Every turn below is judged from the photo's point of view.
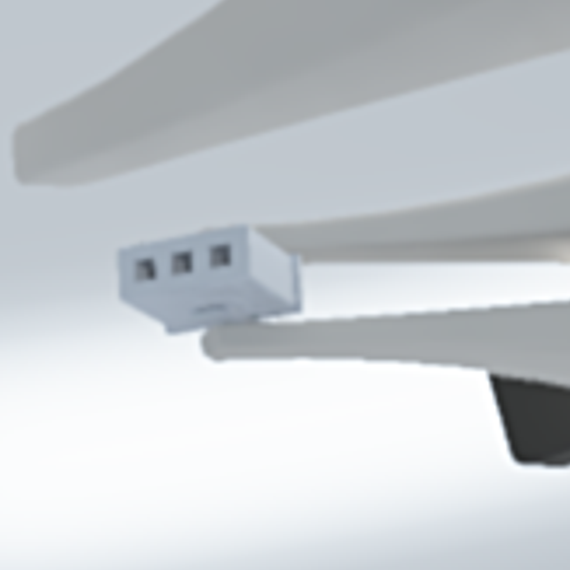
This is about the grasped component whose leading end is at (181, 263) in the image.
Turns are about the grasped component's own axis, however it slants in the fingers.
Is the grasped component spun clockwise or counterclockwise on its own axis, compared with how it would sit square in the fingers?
Clockwise
